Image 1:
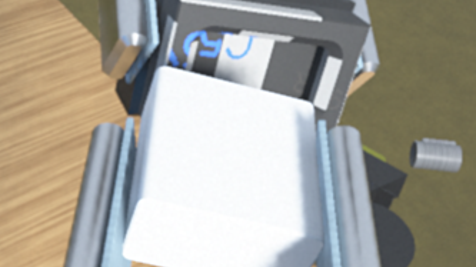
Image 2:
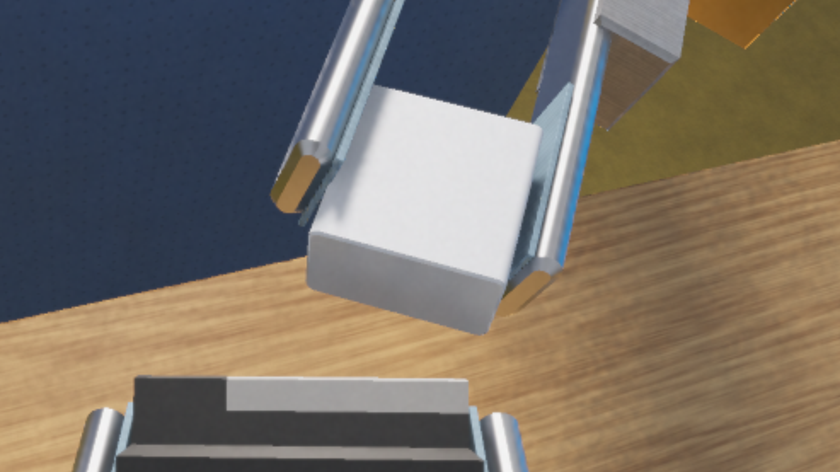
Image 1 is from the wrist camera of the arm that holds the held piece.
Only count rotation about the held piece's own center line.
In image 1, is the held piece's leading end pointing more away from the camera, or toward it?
away
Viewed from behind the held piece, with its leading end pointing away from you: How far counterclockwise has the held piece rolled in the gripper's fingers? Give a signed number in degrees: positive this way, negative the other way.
-17.3
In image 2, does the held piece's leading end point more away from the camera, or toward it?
toward
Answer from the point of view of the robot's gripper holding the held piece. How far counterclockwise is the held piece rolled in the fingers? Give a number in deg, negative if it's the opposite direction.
-17.3
